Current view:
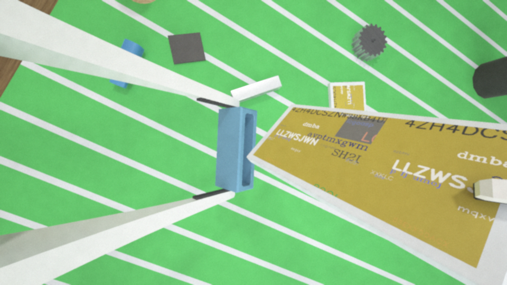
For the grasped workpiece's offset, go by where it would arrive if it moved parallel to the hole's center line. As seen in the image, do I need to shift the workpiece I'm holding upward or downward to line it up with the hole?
downward
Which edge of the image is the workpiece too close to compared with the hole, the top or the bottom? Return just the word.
top
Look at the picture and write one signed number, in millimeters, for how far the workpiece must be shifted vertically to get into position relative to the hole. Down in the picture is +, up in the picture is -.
+15 mm
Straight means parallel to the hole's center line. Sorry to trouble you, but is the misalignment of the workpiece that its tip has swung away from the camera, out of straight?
Yes
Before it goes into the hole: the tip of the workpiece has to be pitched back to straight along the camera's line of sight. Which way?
Toward the lens
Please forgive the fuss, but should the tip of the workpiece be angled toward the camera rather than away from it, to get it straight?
Yes
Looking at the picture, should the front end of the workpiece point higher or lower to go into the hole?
lower
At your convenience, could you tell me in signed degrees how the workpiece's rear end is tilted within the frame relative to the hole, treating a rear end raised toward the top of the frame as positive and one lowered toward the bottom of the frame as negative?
-11°
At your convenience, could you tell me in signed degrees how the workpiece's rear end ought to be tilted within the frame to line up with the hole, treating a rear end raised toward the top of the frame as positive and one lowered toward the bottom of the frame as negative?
+11°
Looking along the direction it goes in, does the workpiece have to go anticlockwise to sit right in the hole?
Yes
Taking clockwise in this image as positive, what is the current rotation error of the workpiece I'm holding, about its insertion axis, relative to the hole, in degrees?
+38°
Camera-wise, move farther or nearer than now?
Nearer
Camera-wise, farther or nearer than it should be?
Farther
